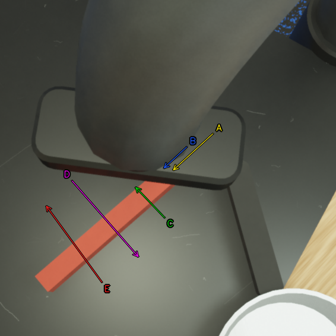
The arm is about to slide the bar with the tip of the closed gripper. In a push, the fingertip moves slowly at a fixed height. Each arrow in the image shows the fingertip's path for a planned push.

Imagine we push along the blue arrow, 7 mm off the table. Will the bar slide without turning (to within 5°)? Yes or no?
Yes
